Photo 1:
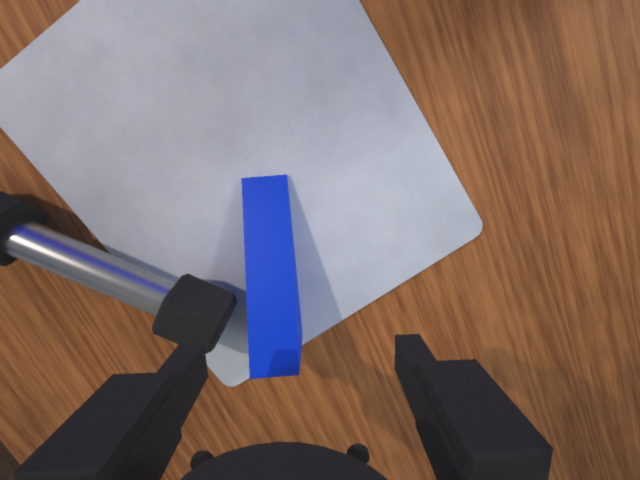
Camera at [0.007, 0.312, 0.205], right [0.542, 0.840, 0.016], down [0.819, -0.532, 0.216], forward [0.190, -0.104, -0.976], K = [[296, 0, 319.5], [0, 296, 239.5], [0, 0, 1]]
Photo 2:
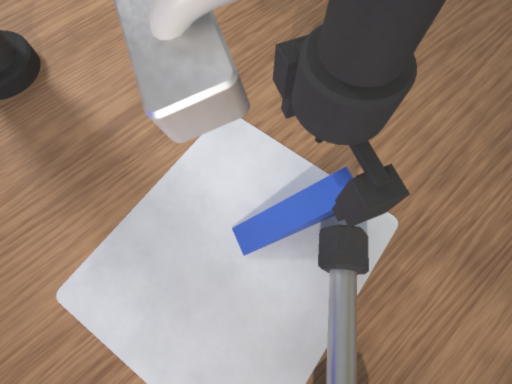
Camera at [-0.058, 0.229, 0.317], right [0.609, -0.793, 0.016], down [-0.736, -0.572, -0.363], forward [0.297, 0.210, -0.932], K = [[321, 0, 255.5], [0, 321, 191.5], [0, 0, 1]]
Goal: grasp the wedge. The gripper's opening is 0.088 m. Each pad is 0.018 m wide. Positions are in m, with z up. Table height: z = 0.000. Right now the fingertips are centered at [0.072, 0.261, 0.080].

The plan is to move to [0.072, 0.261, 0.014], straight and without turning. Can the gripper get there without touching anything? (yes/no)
no

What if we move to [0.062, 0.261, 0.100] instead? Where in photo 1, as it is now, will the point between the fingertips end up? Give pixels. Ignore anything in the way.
[283, 363]

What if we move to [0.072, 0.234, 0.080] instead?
[253, 381]

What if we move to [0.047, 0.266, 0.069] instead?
[282, 297]

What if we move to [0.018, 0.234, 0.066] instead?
[195, 281]
